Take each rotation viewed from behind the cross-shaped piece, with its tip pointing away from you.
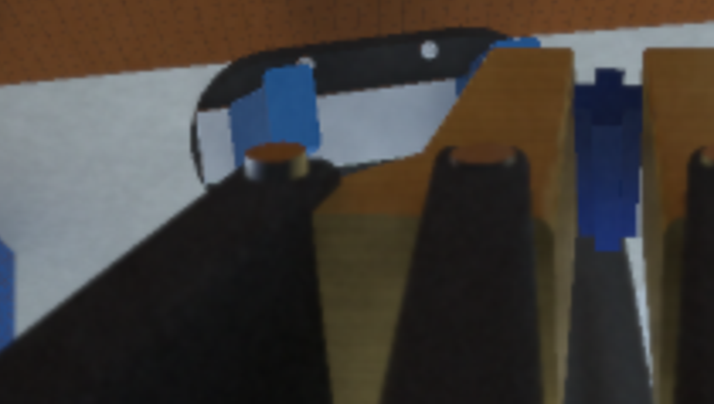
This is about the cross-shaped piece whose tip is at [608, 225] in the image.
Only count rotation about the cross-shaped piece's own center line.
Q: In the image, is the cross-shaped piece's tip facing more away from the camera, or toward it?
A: Away
